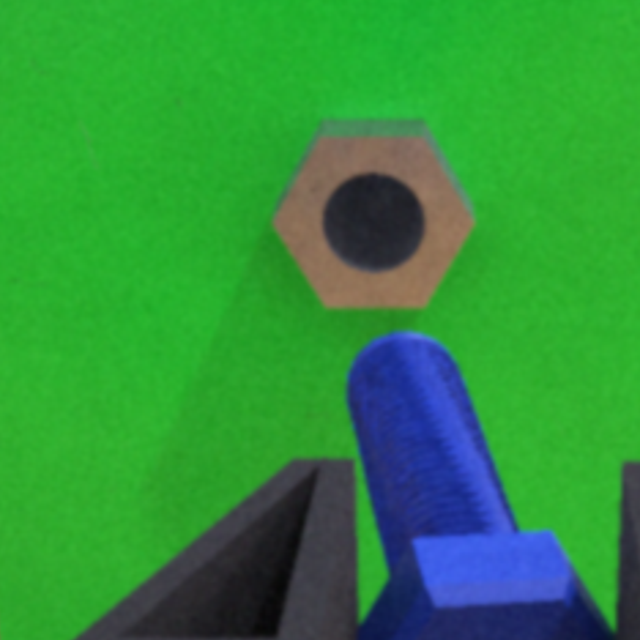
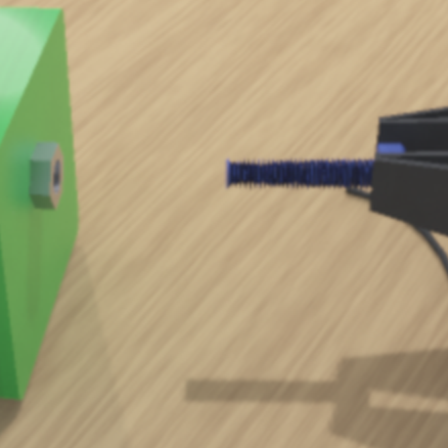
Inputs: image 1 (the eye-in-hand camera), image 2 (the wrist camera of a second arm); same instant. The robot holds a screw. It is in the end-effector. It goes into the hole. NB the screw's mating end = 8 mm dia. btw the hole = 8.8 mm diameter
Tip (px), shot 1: [402, 385]
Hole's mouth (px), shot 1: [373, 223]
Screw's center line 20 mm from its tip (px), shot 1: [441, 509]
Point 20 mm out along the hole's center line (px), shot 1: [371, 300]
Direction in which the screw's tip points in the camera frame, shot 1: [-0.17, -0.47, 0.87]
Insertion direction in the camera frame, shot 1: [-0.06, -0.47, 0.88]
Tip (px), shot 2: [226, 173]
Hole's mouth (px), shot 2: [57, 176]
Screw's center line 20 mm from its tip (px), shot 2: [308, 173]
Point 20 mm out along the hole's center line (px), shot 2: [134, 180]
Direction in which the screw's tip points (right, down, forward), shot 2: [-0.99, -0.01, 0.14]
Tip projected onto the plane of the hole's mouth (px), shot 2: [58, 165]
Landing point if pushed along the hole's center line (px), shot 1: [401, 202]
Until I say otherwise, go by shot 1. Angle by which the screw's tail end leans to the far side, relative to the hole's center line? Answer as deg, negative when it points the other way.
0
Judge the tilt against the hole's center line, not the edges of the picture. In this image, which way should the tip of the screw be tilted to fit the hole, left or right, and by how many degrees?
Right, 6 degrees
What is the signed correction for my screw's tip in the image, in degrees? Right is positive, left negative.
6°
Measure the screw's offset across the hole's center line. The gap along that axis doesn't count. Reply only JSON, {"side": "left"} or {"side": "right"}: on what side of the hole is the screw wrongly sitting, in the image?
{"side": "right"}
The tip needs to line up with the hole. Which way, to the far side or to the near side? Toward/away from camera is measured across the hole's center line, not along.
Far side
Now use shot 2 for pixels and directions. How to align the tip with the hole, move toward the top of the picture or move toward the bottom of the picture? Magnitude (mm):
3 mm down
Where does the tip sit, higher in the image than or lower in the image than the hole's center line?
Higher
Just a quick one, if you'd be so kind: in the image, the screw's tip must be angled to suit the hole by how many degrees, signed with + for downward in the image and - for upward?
-3°
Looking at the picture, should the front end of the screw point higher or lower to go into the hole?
higher
